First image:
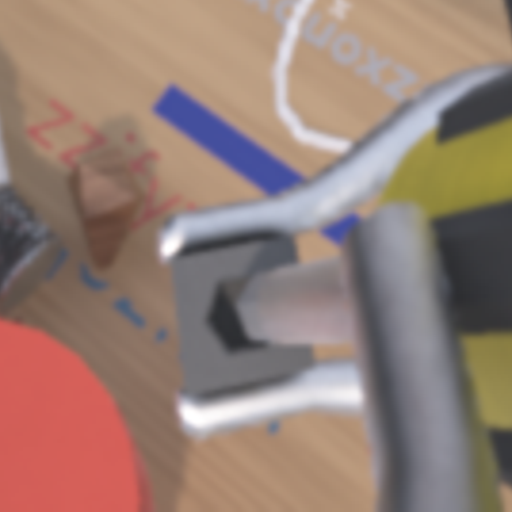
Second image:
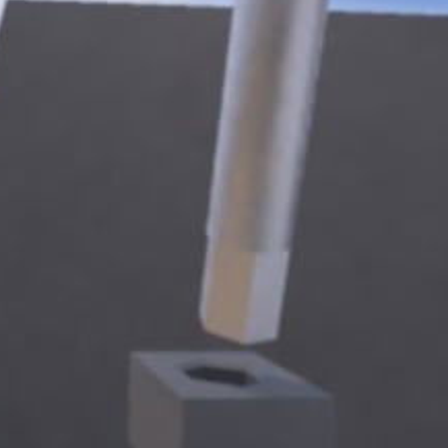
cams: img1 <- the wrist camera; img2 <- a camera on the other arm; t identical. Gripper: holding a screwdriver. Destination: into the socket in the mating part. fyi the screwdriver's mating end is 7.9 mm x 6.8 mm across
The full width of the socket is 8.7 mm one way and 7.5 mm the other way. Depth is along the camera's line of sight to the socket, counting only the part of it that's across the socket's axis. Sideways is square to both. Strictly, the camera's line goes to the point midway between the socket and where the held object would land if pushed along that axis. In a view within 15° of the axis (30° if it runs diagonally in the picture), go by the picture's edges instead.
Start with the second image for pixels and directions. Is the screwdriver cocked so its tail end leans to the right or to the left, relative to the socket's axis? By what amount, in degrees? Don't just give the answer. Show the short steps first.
Leading end at (235, 329)
30 mm back along its center line: (275, 35)
If it were straight, that would be at (237, 41)
The difference has a component of 35.3 px to the right
At about 10.96 px/mm, that's 35.3 / 10.96 = 3.2 mm
Its tail end leans asin(3.2 / 30) = 6° that way, so its leading end points to the left
So: Right, 6°

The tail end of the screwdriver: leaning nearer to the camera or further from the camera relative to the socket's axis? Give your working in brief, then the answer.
If it were straight, the screwdriver would be seen about 78° from end-on
It's seen about 65° from end-on
Its tail end leans 78 - 65 = 13° nearer to the camera, so its leading end points further from the camera
So: Nearer

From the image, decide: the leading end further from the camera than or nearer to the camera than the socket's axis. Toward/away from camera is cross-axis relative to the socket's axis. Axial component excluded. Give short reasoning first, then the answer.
Leading end at (235, 329), socket at (221, 372)
Gap along the axis ≈ 5.3 mm
Pushed straight in, it lands at (235, 380)
Its miss has a component of 6.9 px nearer to the camera
Scale that way ≈ 2.62 px/mm
Offset = 6.9 / 2.62 = 2.6 mm
So: Nearer

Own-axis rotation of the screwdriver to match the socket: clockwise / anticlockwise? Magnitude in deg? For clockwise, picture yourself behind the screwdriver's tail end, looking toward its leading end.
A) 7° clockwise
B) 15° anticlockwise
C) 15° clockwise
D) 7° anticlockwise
B

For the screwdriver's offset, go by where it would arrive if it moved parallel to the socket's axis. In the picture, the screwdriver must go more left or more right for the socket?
More left

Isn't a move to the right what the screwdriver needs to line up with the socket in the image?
No

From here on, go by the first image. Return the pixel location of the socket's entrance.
(242, 313)

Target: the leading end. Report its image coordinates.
(265, 307)

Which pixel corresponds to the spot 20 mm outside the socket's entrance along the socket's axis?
(242, 316)

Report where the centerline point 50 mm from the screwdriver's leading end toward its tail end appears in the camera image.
(419, 289)

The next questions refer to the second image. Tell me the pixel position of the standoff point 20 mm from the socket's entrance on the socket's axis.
(223, 186)

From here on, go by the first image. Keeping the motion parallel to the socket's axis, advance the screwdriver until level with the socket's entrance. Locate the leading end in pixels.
(265, 307)
